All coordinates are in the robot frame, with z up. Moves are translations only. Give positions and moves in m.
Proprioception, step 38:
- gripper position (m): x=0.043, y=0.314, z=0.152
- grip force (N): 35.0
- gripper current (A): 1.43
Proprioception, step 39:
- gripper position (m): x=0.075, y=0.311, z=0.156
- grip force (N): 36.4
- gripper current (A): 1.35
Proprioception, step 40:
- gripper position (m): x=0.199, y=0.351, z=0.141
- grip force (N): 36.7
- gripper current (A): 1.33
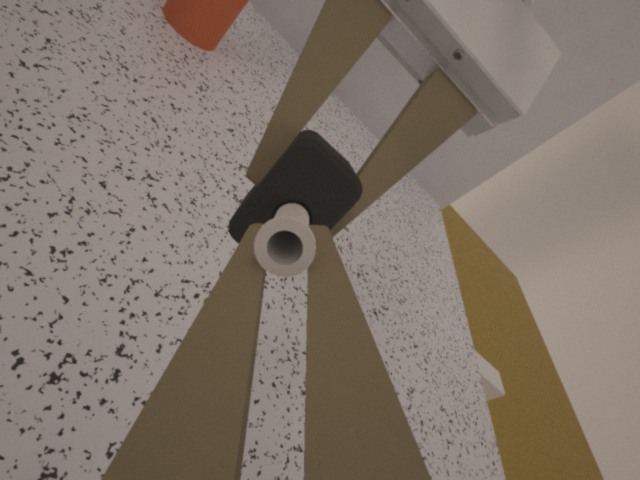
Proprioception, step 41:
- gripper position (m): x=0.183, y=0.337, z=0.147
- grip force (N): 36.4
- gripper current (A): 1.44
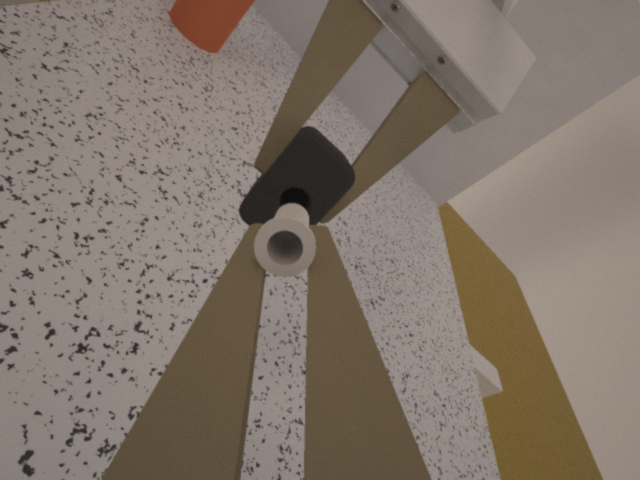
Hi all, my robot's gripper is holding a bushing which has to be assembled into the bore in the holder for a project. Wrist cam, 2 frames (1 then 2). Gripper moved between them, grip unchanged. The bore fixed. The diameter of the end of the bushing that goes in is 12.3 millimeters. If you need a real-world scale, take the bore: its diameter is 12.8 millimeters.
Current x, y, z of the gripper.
x=0.183, y=0.337, z=0.147

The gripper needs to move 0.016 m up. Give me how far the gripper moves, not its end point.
x=0.000, y=0.000, z=0.016
